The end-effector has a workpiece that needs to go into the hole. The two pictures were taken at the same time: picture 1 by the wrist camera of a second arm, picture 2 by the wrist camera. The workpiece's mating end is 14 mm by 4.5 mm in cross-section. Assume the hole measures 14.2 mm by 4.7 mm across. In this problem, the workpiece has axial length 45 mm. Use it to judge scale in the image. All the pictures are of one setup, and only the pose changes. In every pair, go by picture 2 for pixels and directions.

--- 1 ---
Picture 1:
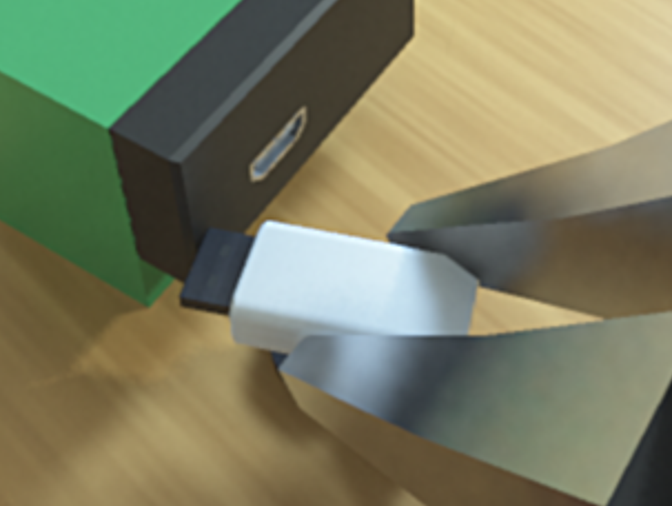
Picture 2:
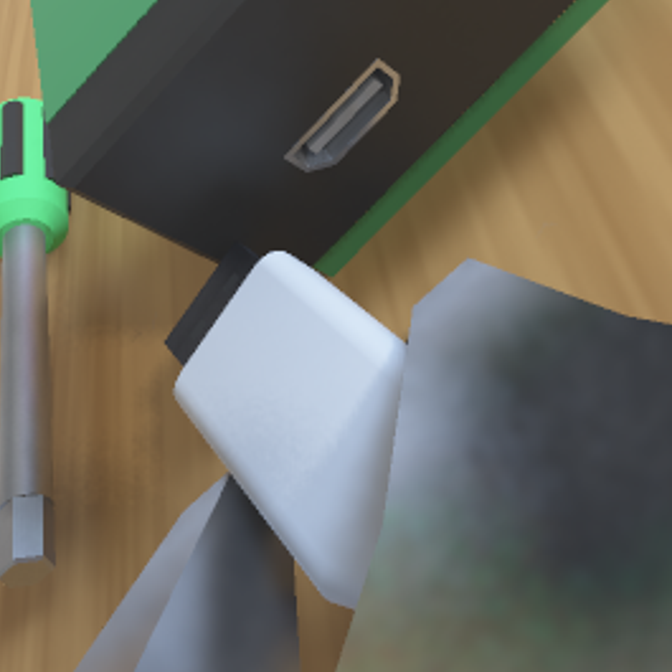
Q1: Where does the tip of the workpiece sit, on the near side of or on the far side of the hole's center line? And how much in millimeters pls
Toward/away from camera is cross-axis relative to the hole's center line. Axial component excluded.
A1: Far side, 14.2 mm
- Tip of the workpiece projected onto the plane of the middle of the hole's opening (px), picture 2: (208, 283)
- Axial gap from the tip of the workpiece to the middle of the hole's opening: 2.4 mm

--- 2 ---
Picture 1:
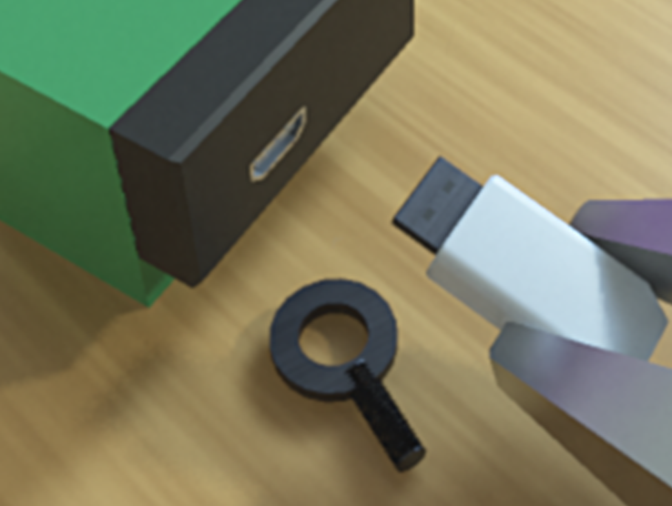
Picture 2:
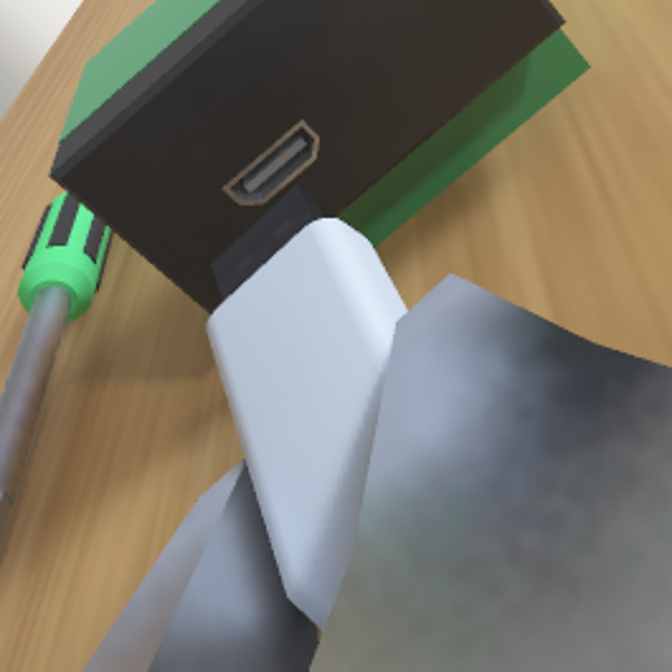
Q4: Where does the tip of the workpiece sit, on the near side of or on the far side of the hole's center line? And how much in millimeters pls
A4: Near side, 5.2 mm
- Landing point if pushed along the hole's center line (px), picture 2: (251, 139)
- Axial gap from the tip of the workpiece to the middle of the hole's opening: 27.1 mm

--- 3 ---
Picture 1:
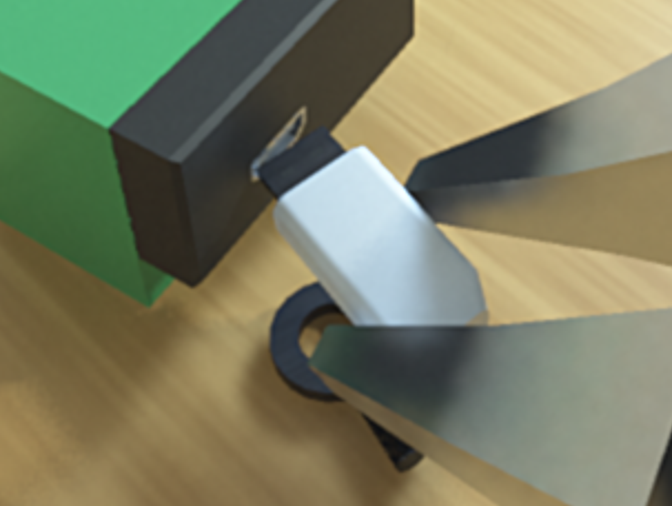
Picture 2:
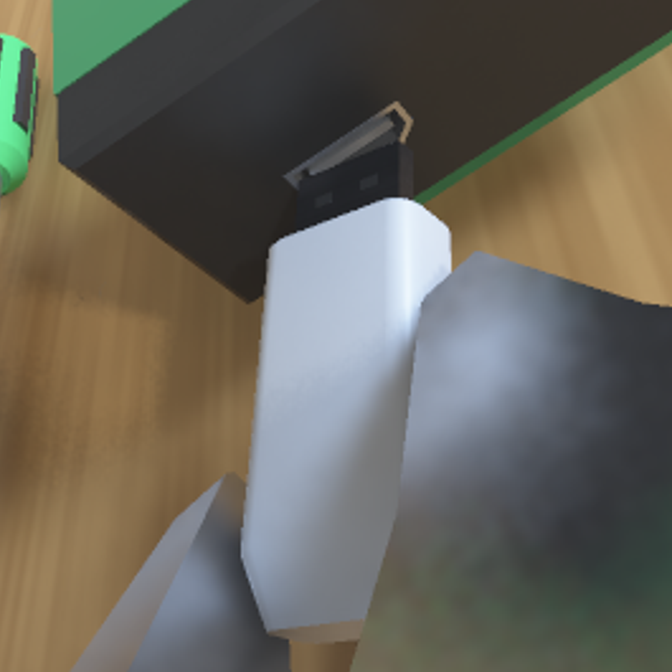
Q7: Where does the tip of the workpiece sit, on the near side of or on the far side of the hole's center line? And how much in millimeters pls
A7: 0.0 mm
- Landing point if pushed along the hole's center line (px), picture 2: (353, 153)
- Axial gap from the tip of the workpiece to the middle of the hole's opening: 2.6 mm

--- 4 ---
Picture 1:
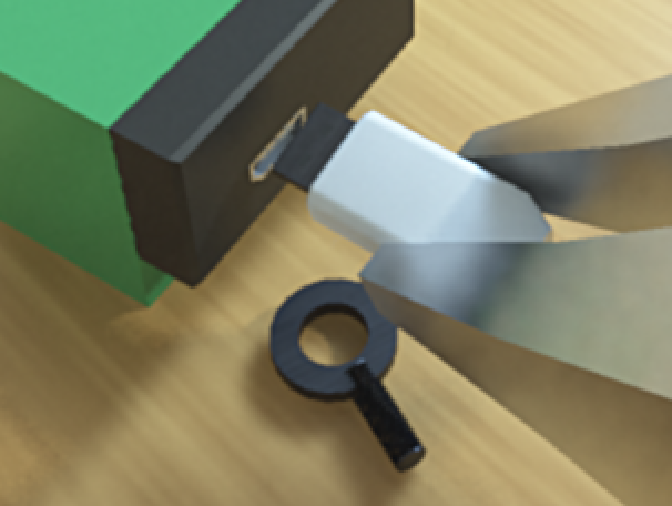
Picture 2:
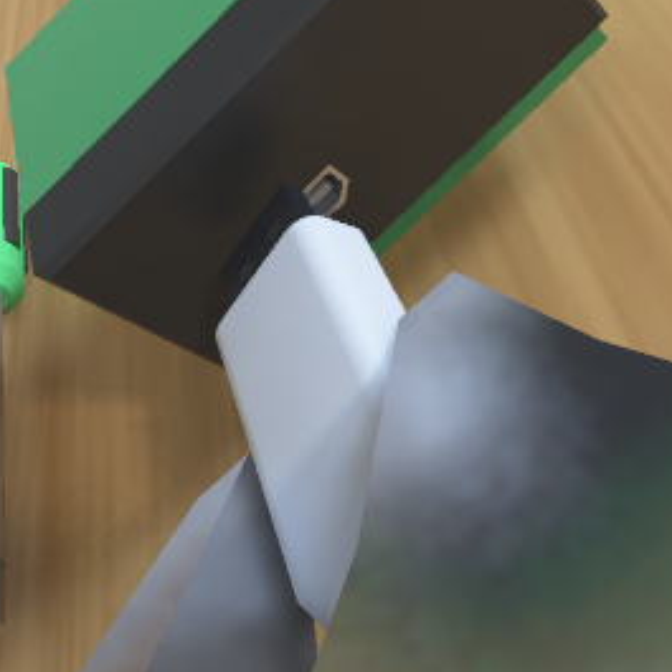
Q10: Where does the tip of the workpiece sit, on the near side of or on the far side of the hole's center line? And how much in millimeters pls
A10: Near side, 6.1 mm
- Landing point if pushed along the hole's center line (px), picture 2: (252, 202)
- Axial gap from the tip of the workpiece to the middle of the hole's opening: 5.6 mm

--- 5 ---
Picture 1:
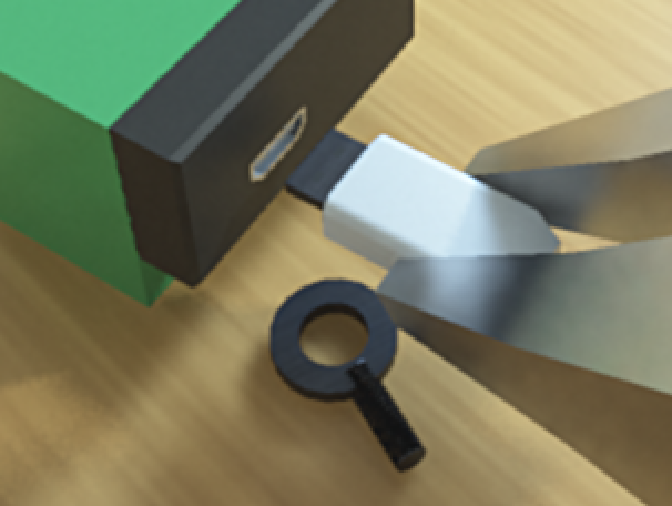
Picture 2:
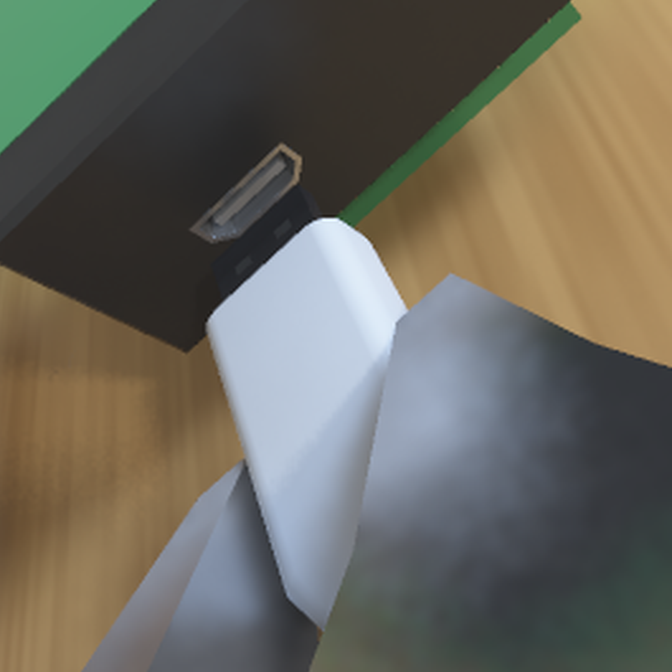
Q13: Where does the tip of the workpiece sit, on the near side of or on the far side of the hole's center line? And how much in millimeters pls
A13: 0.0 mm
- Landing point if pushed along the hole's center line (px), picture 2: (251, 197)
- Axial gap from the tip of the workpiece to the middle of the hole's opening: 6.3 mm
